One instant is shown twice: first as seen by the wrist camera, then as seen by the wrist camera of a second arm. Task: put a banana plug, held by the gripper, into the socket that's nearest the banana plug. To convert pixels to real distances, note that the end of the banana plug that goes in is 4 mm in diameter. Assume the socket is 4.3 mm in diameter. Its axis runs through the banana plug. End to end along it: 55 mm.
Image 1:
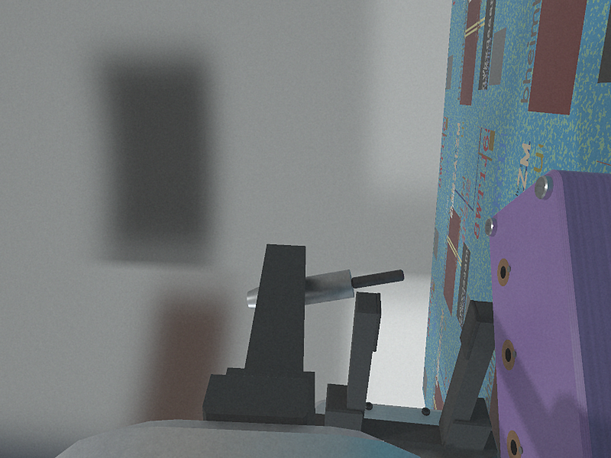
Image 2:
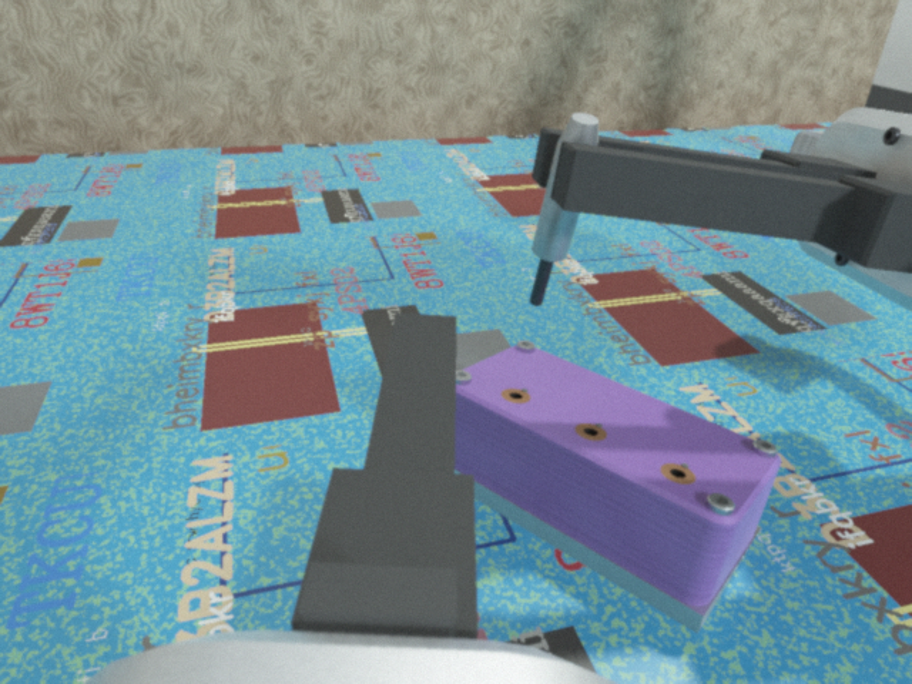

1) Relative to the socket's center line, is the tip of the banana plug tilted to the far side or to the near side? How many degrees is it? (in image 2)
Far side, 16°

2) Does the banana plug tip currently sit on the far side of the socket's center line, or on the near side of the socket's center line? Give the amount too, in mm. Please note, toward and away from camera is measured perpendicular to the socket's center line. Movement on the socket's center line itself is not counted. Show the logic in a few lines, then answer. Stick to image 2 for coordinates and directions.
Image 2: tip at (535, 303), socket at (515, 395)
Image 1: tip at (403, 274), socket at (503, 272)
Let g be the gap along the axis, d the offset away from image 2's camera, and s the offset to the right in image 2
s ≈ 1.1 mm
In image 2 it looks 27.2 mm out along the axis: 0.88 g + 0.48 d = 27.2
In image 1 it looks 31.1 mm out along the axis: 0.92 g - 0.28 d - 0.27 s = 31.1
Solving: g = 33.0 mm, d = -3.8 mm
So: Near side, 3.8 mm

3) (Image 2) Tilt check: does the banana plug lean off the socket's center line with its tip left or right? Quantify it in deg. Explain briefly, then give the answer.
Tip at (535, 303)
50 mm back along its center line: (579, 139)
If it were straight, that would be at (566, 123)
The difference has a component of 14.9 px right
At about 4.06 px/mm, that's 14.9 / 4.06 = 3.7 mm
Its rear end leans asin(3.7 / 50) = 4° that way, so its tip points left
So: Left, 4°

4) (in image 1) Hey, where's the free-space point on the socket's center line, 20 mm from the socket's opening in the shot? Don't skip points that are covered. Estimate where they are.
(444, 267)

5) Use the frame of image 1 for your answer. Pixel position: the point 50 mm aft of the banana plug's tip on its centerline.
(263, 297)

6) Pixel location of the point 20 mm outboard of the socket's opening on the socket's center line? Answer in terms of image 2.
(525, 338)

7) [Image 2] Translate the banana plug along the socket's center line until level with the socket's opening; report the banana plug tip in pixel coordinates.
(518, 402)

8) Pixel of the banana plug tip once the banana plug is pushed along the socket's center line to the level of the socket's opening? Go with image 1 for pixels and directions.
(500, 281)

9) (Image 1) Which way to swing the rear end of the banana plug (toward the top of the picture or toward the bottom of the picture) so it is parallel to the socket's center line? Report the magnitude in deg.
Up, 14°

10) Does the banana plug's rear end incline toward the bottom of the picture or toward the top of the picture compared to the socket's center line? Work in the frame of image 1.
Down
